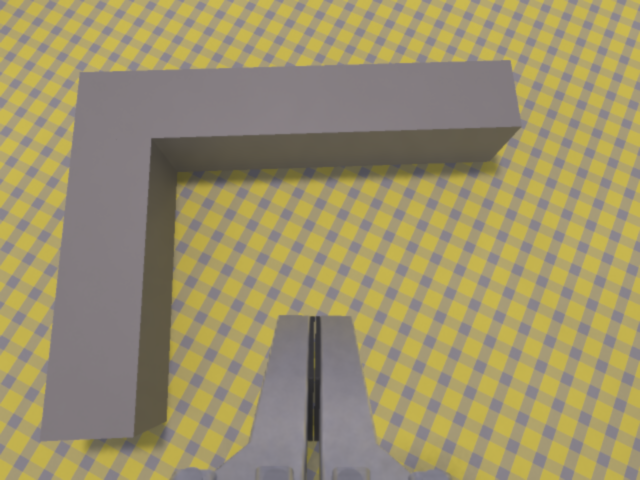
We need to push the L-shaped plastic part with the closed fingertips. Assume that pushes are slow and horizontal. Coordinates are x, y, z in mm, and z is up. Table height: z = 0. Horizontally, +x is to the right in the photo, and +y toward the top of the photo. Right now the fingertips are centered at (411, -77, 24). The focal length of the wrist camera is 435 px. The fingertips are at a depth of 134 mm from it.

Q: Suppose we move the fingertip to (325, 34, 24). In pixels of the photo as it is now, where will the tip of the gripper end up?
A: (82, 33)

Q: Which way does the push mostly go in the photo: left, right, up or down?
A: up

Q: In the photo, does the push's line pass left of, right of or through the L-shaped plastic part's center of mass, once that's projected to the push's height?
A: Left of it

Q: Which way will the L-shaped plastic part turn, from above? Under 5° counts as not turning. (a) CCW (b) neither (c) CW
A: c
